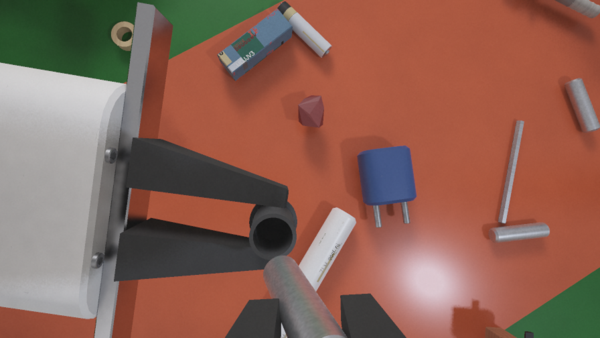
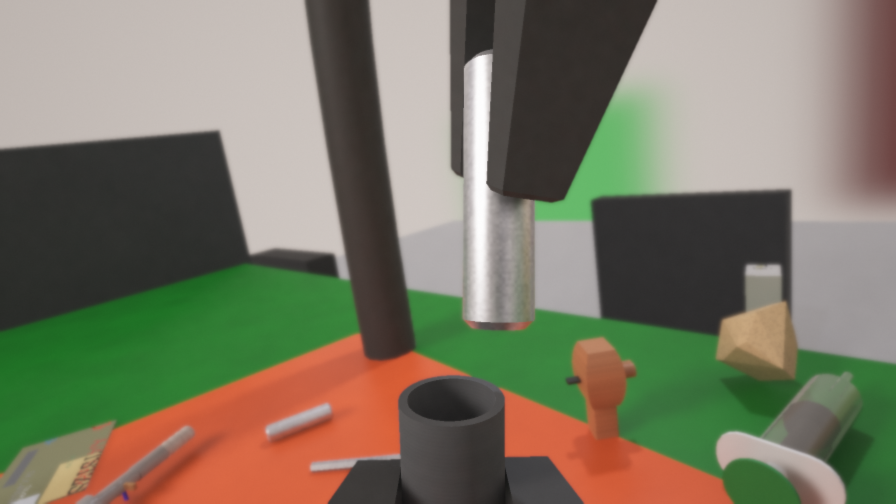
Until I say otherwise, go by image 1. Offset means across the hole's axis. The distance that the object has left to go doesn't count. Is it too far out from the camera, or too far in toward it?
Too far out from the camera, 7.4 mm.

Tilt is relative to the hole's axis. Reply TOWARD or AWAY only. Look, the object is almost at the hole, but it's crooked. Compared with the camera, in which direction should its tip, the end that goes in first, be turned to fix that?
AWAY

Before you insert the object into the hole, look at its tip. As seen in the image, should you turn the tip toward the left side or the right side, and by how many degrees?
The right side, 13 degrees

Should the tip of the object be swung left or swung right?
It should be swung right.

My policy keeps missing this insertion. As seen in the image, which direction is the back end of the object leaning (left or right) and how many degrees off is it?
Right, 13 degrees

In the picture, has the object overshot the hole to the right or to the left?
It has overshot to the right.

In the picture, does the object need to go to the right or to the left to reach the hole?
It needs to go to the left.
